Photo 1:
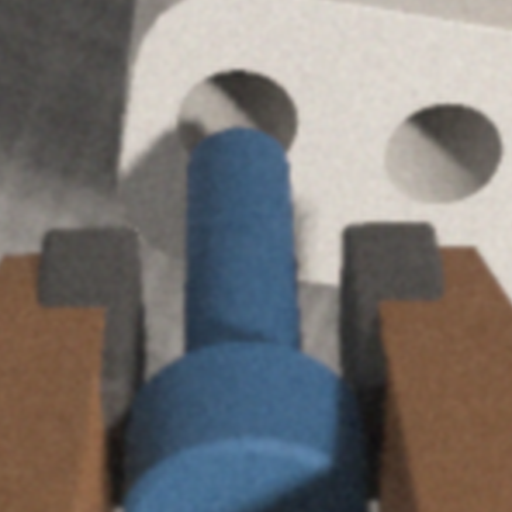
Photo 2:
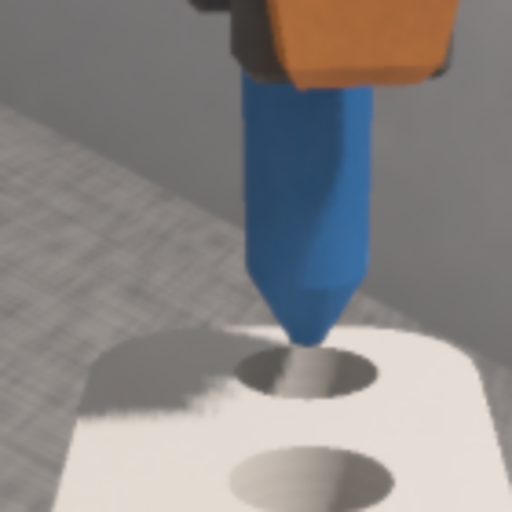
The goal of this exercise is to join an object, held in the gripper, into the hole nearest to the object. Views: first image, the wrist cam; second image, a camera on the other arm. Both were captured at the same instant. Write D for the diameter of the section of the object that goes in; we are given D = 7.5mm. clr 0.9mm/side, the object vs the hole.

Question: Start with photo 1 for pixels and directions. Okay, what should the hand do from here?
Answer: It's lined up and straight, so push it straight in.
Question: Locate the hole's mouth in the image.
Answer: (237, 124)
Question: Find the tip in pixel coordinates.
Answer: (238, 138)
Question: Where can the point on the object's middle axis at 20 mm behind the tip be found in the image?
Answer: (241, 306)
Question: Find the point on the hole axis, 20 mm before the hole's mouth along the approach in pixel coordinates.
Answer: (241, 287)
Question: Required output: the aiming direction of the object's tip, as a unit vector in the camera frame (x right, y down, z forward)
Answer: [-0.04, -0.68, 0.73]
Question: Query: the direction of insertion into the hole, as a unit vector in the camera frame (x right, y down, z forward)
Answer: [-0.04, -0.68, 0.73]
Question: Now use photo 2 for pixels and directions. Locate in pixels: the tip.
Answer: (306, 340)
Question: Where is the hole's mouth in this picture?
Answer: (306, 371)
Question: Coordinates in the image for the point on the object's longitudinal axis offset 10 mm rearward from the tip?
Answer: (307, 173)
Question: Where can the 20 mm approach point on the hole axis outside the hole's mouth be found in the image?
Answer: (307, 23)
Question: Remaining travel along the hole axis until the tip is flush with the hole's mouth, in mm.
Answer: 2.0 mm
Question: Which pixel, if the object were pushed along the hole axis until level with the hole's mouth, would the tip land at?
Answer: (306, 371)
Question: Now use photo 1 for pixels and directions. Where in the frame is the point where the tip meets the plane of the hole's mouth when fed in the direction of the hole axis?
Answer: (237, 124)
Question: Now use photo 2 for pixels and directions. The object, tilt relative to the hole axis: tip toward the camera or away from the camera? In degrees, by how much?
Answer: 0 degrees
